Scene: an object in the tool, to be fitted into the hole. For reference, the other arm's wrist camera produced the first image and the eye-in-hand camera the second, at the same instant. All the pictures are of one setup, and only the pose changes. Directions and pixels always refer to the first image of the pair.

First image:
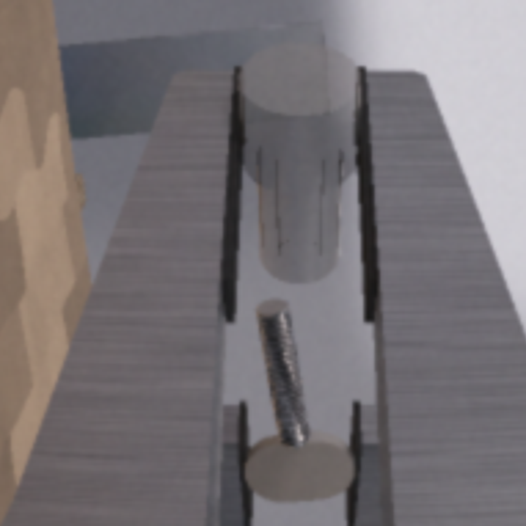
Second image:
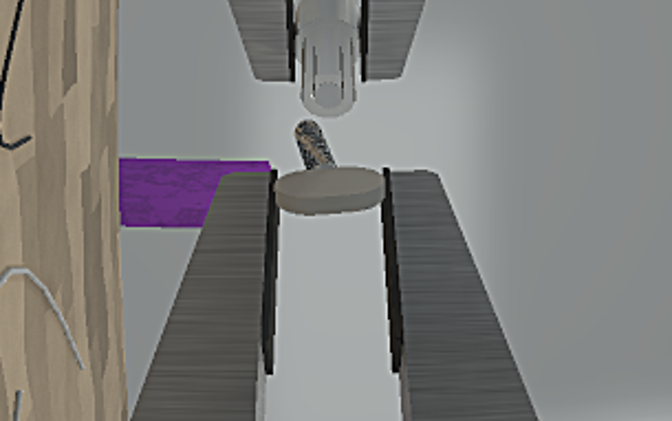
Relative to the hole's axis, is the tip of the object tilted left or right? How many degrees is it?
7.3 deg left
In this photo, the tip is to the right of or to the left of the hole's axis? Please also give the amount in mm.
3.2 mm left
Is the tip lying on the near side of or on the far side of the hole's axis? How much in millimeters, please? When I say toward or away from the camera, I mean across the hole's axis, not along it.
0.2 mm to the far side
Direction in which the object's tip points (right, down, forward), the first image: [-0.13, -0.97, -0.22]

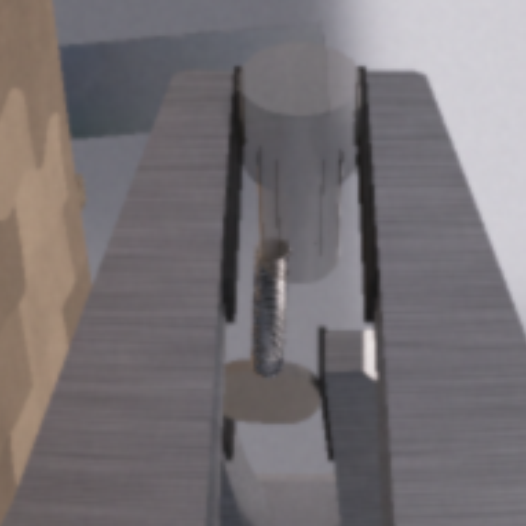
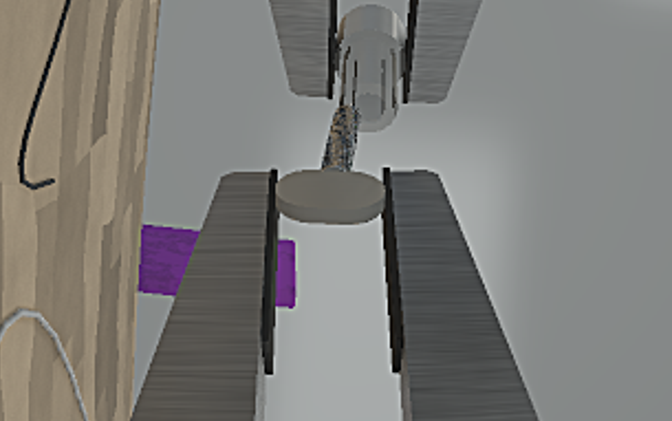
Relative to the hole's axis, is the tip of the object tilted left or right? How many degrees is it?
3.2 deg right
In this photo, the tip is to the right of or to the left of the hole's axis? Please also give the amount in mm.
2.9 mm left
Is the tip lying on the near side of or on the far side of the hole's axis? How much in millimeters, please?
1.5 mm to the far side
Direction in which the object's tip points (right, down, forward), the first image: [0.05, -0.89, -0.45]

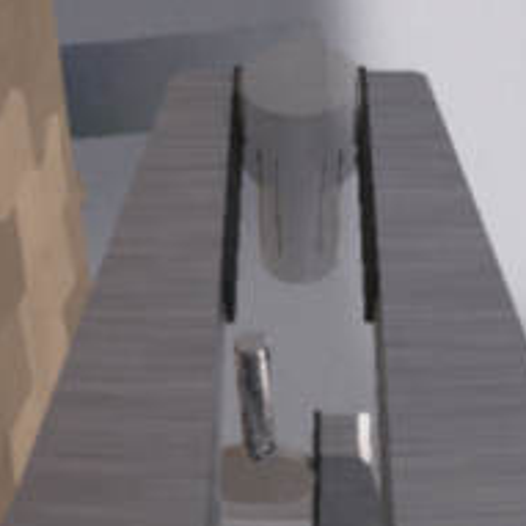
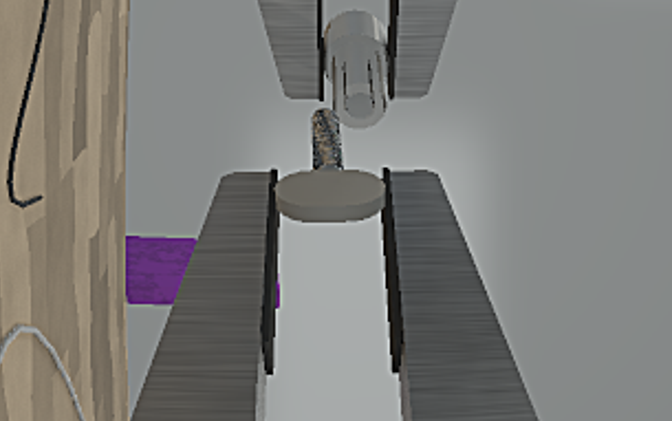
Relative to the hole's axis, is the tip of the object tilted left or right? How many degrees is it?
1.2 deg left
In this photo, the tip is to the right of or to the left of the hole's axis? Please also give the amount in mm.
5.6 mm left
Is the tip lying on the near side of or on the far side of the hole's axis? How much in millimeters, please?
3.6 mm to the near side
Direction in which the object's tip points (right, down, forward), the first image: [-0.03, -0.91, -0.42]

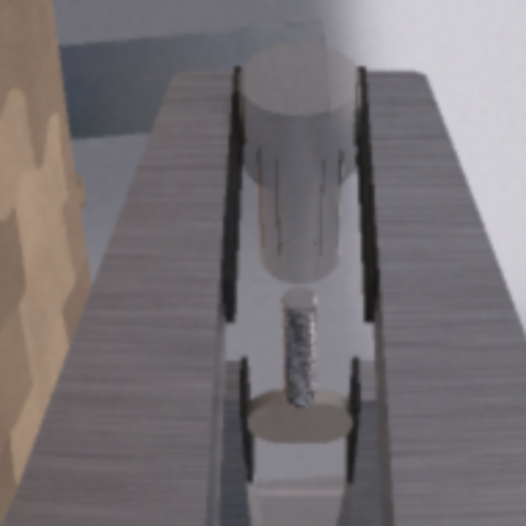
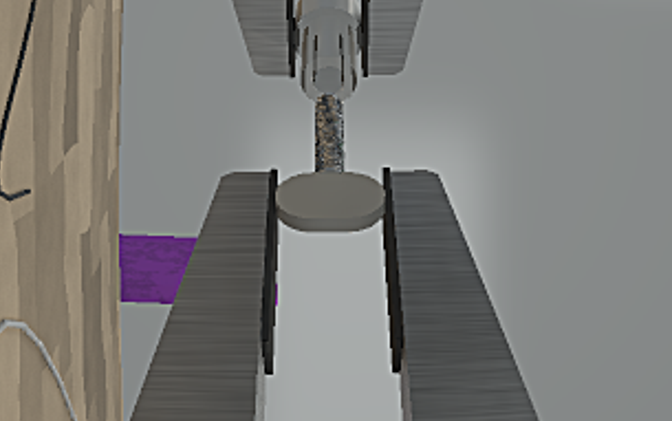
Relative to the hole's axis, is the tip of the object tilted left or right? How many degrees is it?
0.0 deg
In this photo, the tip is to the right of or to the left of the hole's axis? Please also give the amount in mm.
0.0 mm
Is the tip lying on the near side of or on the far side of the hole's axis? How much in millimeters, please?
0.0 mm
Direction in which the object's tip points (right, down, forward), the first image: [0.00, -0.84, -0.54]
